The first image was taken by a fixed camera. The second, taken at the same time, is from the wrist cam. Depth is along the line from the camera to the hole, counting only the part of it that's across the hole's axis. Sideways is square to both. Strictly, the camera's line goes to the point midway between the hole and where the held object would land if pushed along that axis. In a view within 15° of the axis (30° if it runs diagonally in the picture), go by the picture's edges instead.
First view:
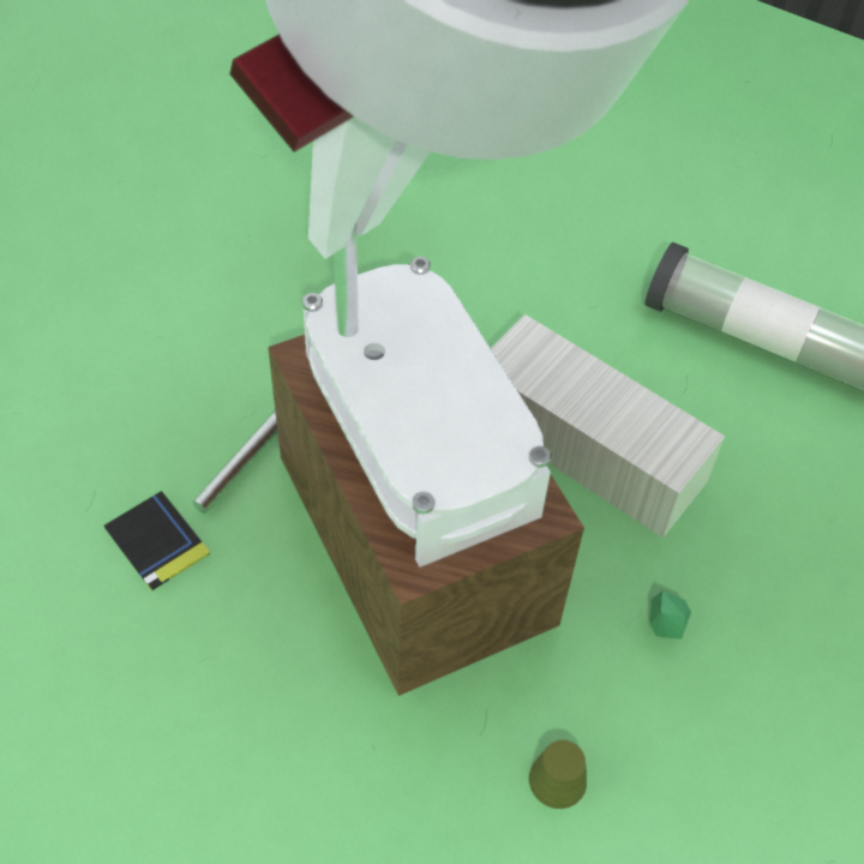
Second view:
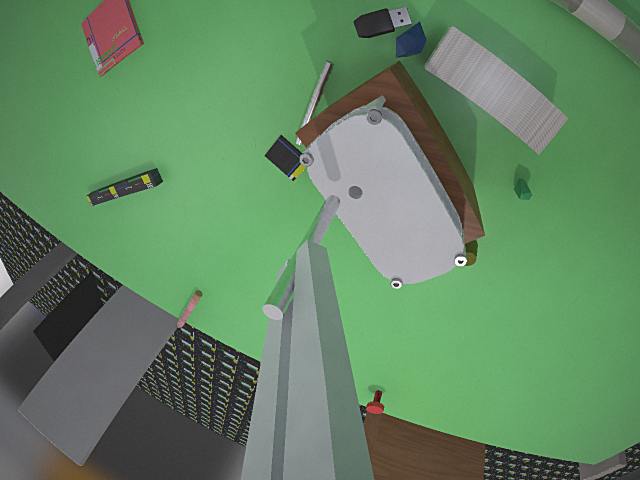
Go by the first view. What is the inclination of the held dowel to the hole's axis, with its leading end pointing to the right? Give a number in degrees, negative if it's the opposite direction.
0
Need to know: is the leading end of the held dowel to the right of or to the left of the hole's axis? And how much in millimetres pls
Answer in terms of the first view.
Left, 7.8 mm
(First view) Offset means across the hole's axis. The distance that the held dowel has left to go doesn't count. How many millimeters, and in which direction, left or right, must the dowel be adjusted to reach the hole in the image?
7.8 mm, right
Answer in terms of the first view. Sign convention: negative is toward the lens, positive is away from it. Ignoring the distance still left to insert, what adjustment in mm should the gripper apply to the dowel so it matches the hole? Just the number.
-1.1
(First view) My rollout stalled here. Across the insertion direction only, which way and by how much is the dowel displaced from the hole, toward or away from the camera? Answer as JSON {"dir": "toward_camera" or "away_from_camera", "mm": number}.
{"dir": "away_from_camera", "mm": 1.1}
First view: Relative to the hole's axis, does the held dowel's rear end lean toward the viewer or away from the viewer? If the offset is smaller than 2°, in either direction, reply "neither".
neither
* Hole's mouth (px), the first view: [374, 351]
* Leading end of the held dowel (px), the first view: [347, 328]
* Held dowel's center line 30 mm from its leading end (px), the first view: [345, 260]
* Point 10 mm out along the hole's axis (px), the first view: [374, 330]
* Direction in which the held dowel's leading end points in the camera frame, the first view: [-0.03, 0.57, 0.82]
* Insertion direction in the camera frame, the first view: [-0.03, 0.57, 0.82]
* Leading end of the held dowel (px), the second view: [333, 201]
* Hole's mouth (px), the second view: [355, 192]
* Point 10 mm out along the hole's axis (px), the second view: [350, 202]
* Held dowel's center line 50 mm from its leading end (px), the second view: [292, 275]
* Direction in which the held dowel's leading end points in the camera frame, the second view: [0.29, -0.56, 0.77]
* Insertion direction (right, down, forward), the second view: [0.29, -0.56, 0.77]
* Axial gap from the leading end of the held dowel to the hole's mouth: 9.8 mm
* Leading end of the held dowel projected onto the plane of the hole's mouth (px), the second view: [338, 191]
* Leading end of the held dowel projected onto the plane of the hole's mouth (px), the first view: [348, 349]
